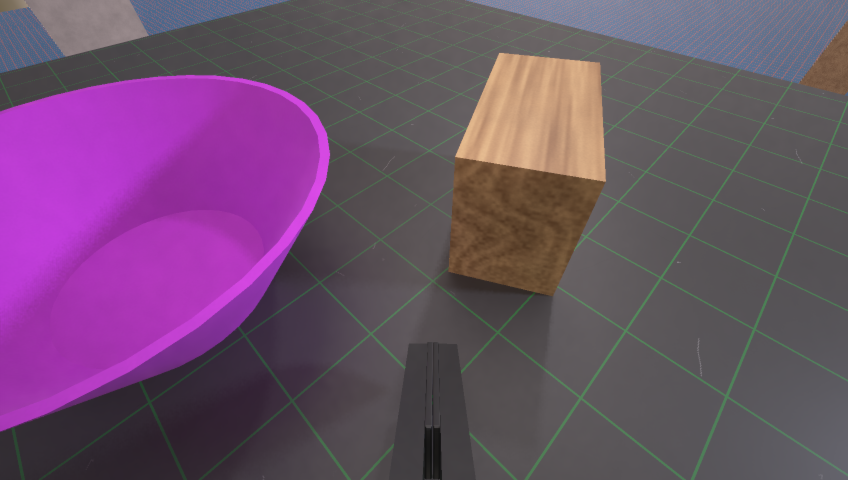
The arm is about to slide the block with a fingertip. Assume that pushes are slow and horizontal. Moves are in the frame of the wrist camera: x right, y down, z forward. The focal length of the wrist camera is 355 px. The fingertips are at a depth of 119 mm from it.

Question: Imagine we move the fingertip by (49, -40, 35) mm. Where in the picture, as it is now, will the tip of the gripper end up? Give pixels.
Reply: (543, 241)

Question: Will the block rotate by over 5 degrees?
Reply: Yes.
